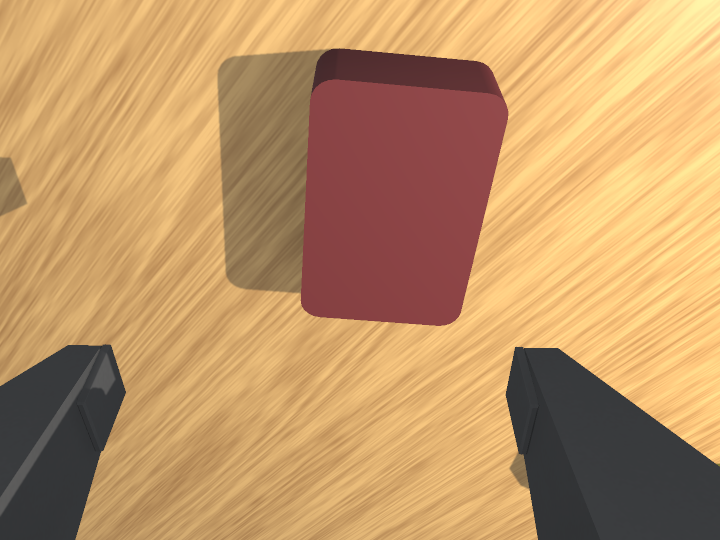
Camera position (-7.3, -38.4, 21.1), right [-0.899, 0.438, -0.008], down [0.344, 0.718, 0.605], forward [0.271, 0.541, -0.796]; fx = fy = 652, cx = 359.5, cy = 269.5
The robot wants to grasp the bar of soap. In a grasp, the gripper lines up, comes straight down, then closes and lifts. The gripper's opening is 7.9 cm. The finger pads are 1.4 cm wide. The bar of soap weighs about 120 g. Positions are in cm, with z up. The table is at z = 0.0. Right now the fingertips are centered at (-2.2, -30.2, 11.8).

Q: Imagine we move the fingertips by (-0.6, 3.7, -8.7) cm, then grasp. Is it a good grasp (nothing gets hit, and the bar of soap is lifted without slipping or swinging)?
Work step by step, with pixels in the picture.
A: Open fingertips: (281, 243) and (516, 244)
Their height above the table: 3.1 cm
Way in: clear.
Between the pads: nothing. They close 0.4 cm short of it.
Answer: No
